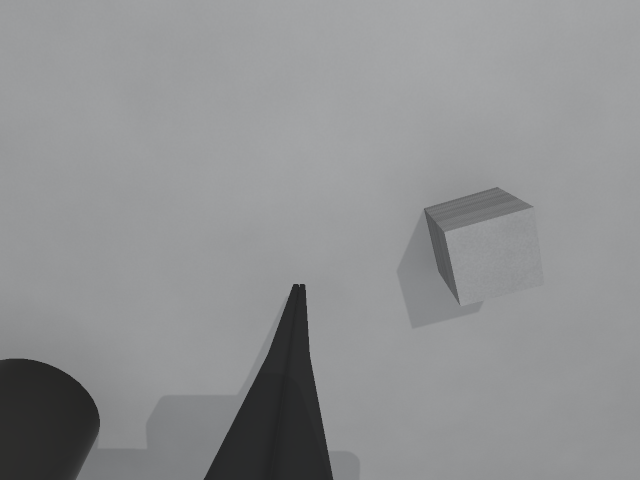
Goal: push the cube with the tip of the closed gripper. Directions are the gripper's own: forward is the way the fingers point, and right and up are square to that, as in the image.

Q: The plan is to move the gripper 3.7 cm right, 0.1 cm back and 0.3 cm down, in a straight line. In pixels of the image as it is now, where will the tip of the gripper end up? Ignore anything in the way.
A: [393, 311]

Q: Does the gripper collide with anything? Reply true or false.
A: false
